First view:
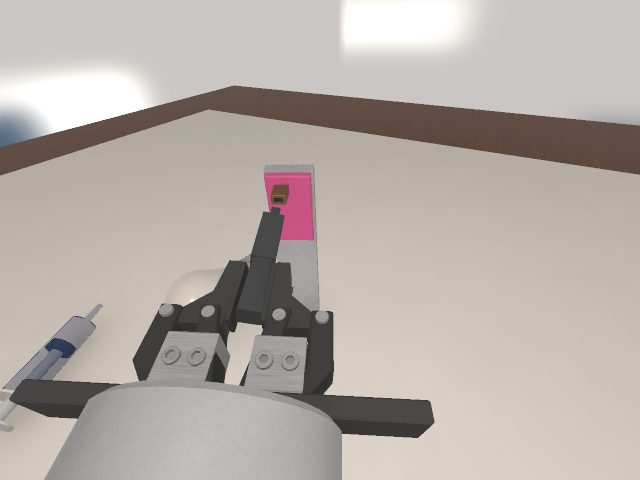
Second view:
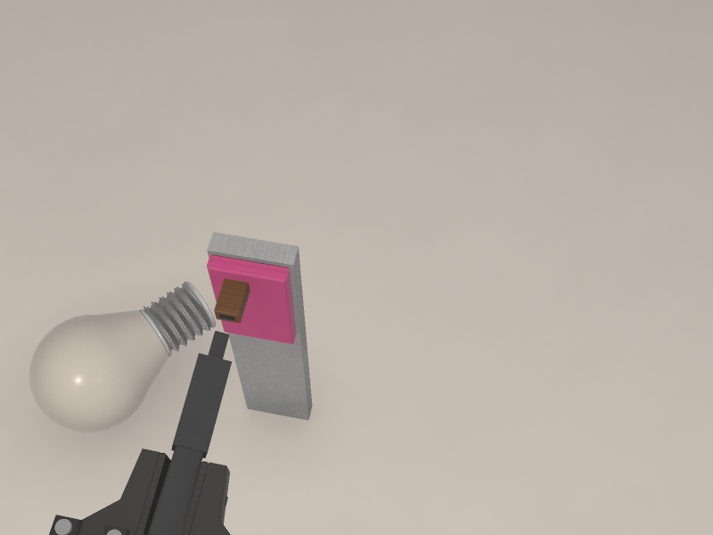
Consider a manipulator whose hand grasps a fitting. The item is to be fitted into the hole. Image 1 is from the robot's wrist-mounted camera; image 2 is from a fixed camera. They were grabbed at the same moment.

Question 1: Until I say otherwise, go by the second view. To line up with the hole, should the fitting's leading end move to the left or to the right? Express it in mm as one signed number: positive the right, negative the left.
0.1

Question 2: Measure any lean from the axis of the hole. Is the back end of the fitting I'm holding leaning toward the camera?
No.

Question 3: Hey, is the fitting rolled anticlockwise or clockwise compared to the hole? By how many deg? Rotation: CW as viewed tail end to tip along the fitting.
Unclear from this view: probably between 25° clockwise and 6° anticlockwise. A closer look or another angle would help.

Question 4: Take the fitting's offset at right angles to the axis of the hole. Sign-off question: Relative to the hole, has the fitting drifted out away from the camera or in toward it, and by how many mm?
Out away from the camera, 2.8 mm

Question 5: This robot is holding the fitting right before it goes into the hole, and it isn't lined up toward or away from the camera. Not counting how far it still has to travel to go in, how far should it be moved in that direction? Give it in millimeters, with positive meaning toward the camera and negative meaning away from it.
+2.8 mm

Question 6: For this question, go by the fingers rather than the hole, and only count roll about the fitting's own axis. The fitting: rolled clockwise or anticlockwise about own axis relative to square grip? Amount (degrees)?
Hard to tell from this view: somewhere between 20° clockwise and 11° anticlockwise. I'd look again from closer, or from another side.

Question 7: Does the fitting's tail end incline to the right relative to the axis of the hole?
Yes

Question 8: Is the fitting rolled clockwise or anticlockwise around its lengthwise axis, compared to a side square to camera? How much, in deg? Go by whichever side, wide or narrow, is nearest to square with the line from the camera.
Can't tell exactly from this view: probably between 22° clockwise and 10° anticlockwise. A closer look or another angle would help.

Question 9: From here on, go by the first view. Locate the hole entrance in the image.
[278, 200]

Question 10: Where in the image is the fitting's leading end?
[276, 208]

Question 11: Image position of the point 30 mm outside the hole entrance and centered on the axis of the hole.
[267, 232]

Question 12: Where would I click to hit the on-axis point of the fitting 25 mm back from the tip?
[267, 241]

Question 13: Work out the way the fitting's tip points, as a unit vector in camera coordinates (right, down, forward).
[0.05, -0.70, 0.71]

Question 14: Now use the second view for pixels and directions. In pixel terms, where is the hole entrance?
[227, 317]

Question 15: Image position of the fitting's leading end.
[222, 333]

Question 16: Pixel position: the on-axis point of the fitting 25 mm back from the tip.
[201, 407]

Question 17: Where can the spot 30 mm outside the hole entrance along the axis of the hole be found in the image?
[201, 402]

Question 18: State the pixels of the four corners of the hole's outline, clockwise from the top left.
[219, 314], [234, 316], [235, 320], [220, 318]

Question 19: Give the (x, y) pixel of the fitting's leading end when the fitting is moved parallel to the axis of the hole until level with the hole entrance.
[225, 320]

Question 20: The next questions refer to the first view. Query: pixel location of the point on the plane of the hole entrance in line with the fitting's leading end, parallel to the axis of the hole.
[277, 204]

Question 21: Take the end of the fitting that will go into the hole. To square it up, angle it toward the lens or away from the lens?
Away from the lens

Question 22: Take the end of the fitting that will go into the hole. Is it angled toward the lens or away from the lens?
Toward the lens
